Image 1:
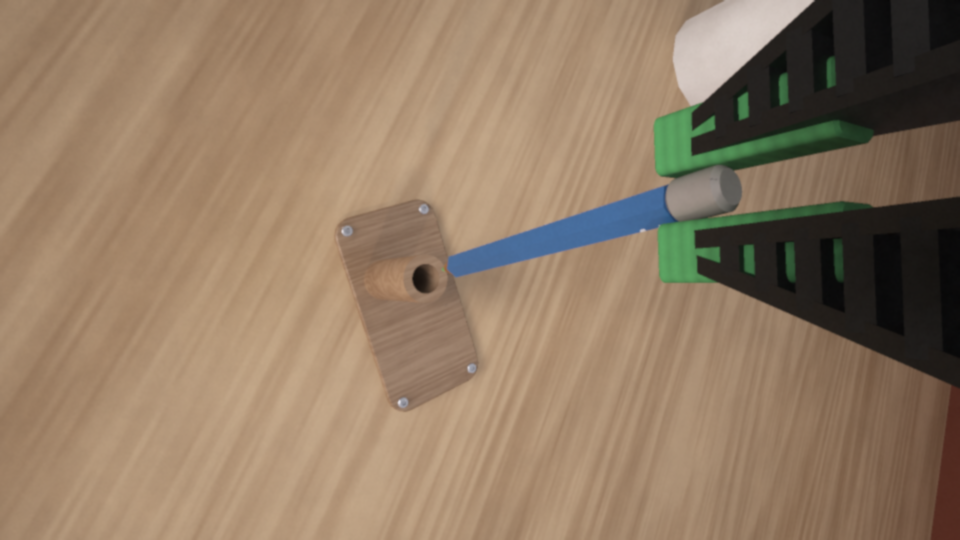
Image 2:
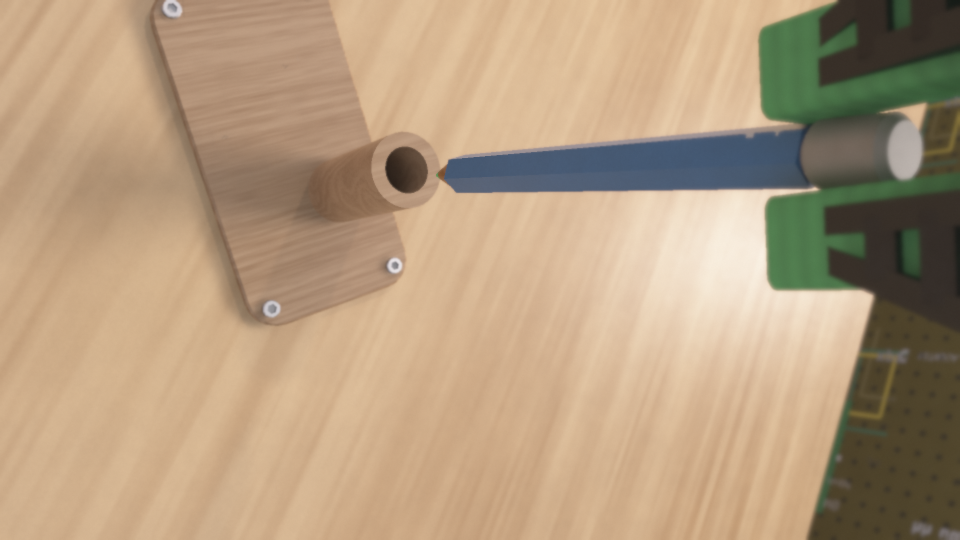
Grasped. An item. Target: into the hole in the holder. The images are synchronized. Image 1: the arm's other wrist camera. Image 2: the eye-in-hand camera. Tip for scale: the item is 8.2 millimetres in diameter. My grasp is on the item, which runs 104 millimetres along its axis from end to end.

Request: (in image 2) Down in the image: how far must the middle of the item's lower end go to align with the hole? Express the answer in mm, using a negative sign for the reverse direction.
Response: -3
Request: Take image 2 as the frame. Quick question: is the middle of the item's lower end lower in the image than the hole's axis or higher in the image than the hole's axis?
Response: lower
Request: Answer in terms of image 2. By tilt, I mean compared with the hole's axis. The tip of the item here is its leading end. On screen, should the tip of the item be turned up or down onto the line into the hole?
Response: down
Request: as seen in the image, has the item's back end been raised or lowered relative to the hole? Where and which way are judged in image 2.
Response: it's been lowered.
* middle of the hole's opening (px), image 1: (425, 278)
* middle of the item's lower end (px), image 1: (443, 269)
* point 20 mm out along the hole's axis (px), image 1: (451, 278)
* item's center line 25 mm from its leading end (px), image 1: (480, 258)
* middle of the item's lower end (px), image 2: (437, 175)
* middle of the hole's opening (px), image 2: (406, 169)
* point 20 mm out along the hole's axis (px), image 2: (447, 157)
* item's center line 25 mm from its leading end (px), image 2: (499, 171)
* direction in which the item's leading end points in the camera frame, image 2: [-0.52, -0.08, 0.85]
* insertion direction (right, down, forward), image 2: [-0.51, 0.03, 0.86]
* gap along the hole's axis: 15 mm
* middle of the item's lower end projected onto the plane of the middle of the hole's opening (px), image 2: (408, 183)
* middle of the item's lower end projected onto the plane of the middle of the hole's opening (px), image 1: (425, 270)
